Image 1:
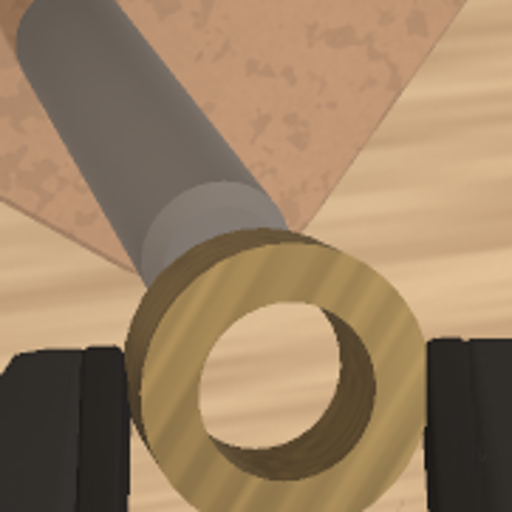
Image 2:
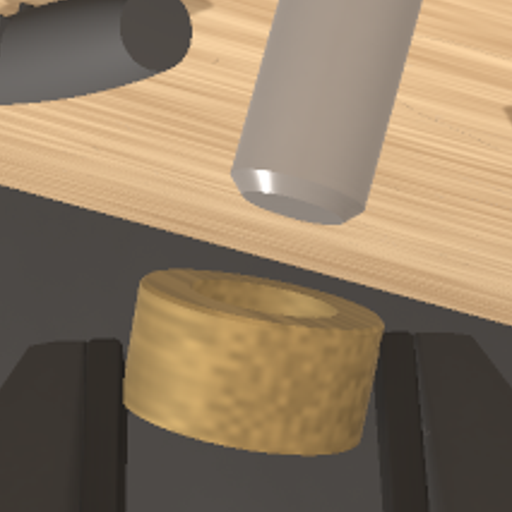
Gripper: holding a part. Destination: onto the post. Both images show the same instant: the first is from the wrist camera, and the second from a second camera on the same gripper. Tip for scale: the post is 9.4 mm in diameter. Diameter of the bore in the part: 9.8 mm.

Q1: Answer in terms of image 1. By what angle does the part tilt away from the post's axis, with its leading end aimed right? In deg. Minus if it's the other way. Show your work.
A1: Leading end at [258, 366]
10 mm back along its center line: [296, 399]
If it were straight, that would be at [312, 450]
The difference has a component of 14.8 px left
At about 17.99 px/mm, that's 14.8 / 17.99 = 0.8 mm
Its back end leans asin(0.8 / 10) = 5° that way, so its leading end points right
=> 5
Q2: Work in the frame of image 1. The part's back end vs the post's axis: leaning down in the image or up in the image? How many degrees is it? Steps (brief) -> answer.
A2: Leading end at [258, 366]
10 mm back along its center line: [296, 399]
If it were straight, that would be at [312, 450]
The difference has a component of 48.6 px up in the image
At about 16.32 px/mm, that's 48.6 / 16.32 = 3.0 mm
Its back end leans asin(3.0 / 10) = 17° that way, so its leading end points down in the image
=> up, 17°
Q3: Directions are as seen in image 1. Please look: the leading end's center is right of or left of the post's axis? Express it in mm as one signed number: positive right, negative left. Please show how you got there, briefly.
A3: Leading end at [258, 366], post at [221, 262]
Gap along the axis ≈ 6.8 mm
Pushed straight on, it lands at [226, 316]
Its miss has a component of 4.5 px right
Scale that way ≈ 15.9 px/mm
Offset = 4.5 / 15.9 = 0.3 mm
=> 0.3
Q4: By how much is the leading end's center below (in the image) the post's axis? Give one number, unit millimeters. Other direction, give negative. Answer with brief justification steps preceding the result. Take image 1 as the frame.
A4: Leading end at [258, 366], post at [221, 262]
Gap along the axis ≈ 6.8 mm
Pushed straight on, it lands at [226, 316]
Its miss has a component of 54.6 px down in the image
Scale that way ≈ 14.96 px/mm
Offset = 54.6 / 14.96 = 3.6 mm
=> 3.6
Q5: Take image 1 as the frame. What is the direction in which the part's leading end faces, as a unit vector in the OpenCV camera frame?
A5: [-0.19, -0.24, 0.95]
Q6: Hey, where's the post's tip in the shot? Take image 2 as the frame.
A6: [292, 208]
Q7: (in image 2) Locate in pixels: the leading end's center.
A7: [263, 297]
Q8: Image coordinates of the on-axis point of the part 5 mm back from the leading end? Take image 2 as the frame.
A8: [249, 371]
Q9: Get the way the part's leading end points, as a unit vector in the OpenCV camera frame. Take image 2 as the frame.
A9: [0.18, -0.94, -0.28]
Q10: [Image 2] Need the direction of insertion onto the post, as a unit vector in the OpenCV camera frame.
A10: [0.27, -0.96, 0.02]
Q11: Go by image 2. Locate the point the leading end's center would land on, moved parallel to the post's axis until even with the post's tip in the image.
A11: [291, 197]
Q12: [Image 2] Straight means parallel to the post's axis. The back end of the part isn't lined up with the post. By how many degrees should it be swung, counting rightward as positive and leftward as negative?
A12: -5°
